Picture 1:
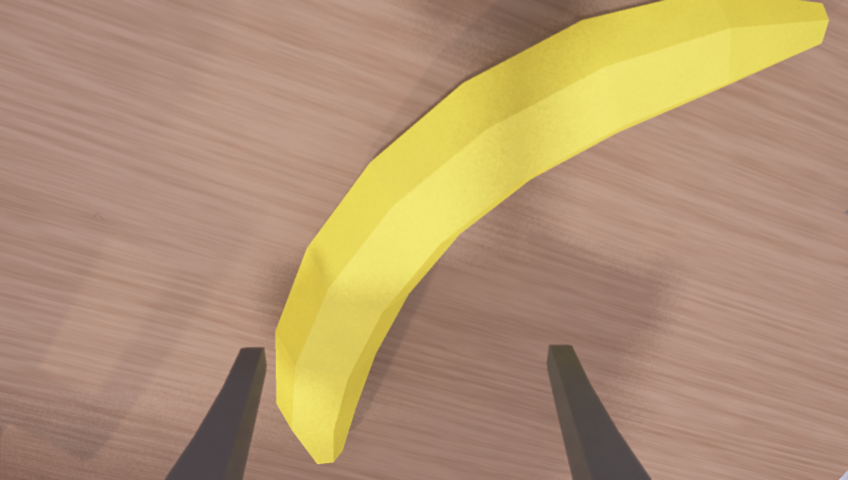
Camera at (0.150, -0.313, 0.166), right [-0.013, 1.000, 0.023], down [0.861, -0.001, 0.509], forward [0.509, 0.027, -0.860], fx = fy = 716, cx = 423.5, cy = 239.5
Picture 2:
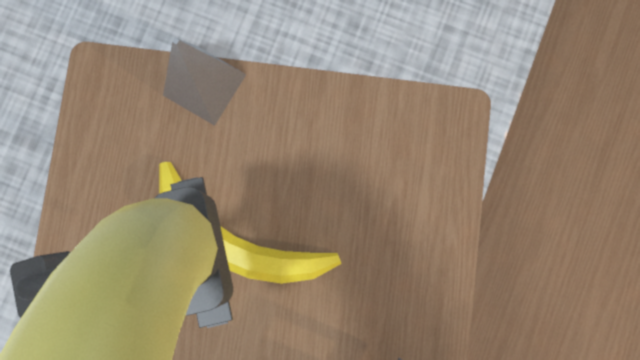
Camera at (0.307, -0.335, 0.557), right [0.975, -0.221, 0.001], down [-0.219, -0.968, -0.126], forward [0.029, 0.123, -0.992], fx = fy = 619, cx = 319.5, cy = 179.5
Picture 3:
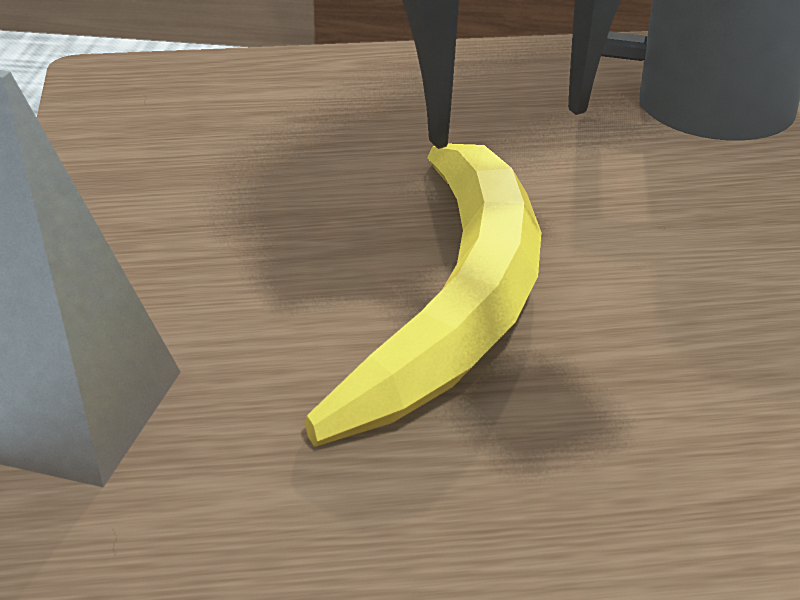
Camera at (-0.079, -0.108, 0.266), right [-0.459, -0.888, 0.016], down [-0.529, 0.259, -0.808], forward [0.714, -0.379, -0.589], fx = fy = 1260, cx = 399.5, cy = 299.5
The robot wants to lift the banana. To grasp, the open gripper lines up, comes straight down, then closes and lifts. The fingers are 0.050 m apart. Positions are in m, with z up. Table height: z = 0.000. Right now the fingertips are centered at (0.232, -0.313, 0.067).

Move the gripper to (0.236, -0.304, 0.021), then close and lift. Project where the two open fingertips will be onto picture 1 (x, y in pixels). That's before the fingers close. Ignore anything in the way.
(338, 243) and (549, 242)

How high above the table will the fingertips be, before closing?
0.021 m

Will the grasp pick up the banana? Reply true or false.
false

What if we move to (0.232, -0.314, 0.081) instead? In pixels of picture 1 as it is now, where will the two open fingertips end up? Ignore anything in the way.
(243, 410) and (554, 407)

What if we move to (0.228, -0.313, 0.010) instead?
(303, 190) and (508, 189)

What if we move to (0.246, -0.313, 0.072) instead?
(269, 429) and (544, 426)
